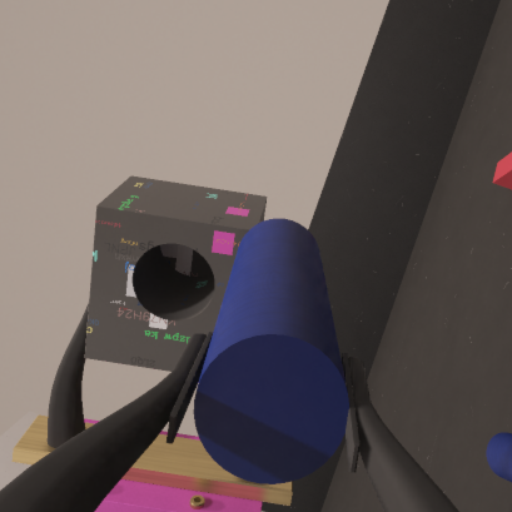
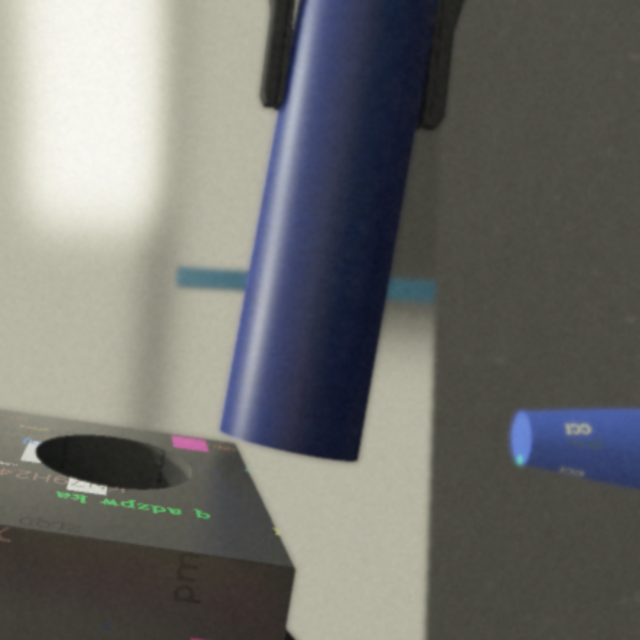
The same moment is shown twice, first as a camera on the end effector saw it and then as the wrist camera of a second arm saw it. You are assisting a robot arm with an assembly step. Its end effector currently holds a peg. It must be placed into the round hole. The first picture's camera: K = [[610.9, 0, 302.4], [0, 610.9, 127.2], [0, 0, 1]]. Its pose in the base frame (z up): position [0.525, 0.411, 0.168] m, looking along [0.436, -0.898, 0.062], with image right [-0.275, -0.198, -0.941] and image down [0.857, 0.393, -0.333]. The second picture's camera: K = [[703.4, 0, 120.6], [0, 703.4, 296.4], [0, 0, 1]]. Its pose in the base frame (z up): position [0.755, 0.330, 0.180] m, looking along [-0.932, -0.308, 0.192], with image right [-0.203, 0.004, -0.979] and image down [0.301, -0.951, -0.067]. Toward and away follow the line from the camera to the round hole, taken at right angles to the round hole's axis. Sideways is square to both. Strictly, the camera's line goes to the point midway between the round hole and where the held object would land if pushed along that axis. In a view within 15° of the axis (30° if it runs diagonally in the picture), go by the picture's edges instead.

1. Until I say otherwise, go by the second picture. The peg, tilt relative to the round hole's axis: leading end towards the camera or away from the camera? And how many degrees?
Towards, 8°
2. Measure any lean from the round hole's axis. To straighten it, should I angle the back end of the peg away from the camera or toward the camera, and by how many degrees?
Toward the camera, 8 degrees
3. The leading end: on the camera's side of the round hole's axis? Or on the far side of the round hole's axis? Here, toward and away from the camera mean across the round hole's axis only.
Far side
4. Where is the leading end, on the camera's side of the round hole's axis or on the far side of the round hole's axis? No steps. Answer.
Far side
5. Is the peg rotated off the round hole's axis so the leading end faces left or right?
Left
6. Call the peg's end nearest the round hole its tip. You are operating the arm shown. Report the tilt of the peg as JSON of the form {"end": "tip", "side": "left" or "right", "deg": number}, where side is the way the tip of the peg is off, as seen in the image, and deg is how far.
{"end": "tip", "side": "left", "deg": 2}
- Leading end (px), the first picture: (278,259)
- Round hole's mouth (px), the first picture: (173,282)
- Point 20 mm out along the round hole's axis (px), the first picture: (155,315)
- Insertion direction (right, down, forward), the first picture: [0.04, -0.20, 0.98]
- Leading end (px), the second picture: (287,444)
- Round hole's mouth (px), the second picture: (113,459)
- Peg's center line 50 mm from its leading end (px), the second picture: (335,174)
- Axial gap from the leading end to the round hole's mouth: 3 mm
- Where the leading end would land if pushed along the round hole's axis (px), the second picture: (284,459)
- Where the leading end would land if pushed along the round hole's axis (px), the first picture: (279,255)
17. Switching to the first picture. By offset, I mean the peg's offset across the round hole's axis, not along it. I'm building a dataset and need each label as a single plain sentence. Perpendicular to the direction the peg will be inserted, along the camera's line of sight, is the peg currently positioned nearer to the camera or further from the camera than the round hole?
It is positioned nearer to the camera.
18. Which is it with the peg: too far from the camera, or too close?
Too close to the camera, 20 mm.
